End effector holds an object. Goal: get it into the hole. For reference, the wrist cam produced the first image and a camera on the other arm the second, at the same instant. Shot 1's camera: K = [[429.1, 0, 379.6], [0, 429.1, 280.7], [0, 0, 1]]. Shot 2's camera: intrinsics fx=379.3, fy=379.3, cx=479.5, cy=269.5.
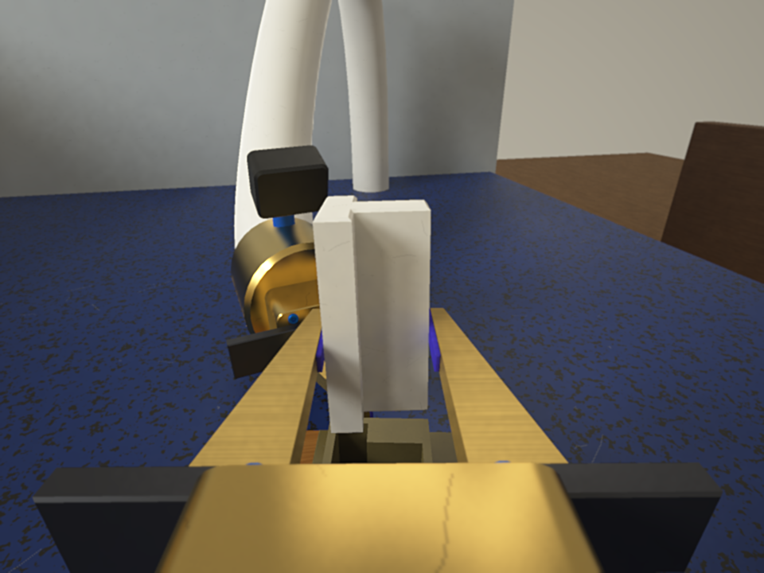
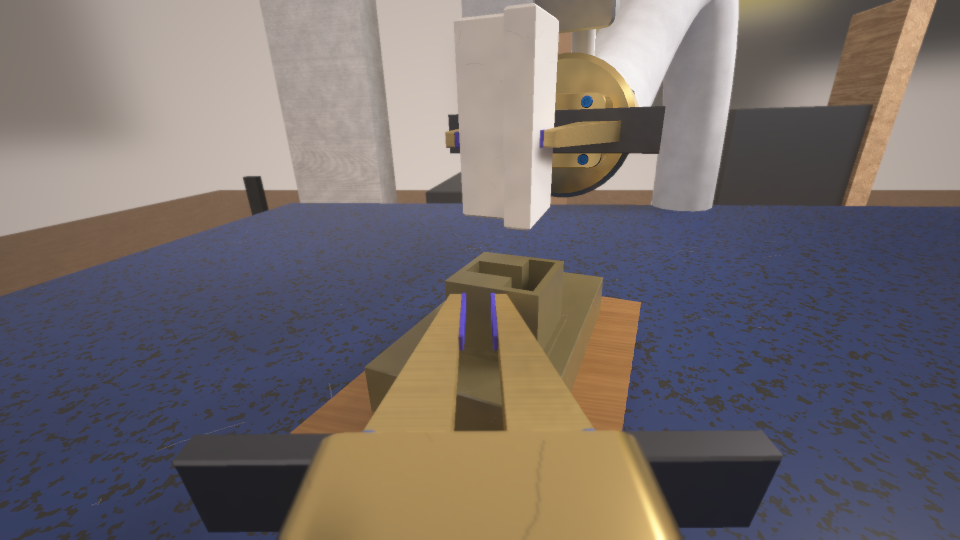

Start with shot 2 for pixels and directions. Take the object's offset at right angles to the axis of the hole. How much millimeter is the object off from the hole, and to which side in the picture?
1.3 mm to the left
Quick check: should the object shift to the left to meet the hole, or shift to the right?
It should shift to the right.
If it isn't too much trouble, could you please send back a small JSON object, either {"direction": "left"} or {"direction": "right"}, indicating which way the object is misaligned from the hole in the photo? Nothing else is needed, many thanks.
{"direction": "left"}
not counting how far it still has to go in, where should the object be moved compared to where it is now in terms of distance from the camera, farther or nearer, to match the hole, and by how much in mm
farther, 0.6 mm
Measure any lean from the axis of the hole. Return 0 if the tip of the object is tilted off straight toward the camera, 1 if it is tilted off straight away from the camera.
1
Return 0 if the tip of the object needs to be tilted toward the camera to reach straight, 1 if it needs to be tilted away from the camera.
0
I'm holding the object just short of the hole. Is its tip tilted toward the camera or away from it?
Away from the camera.
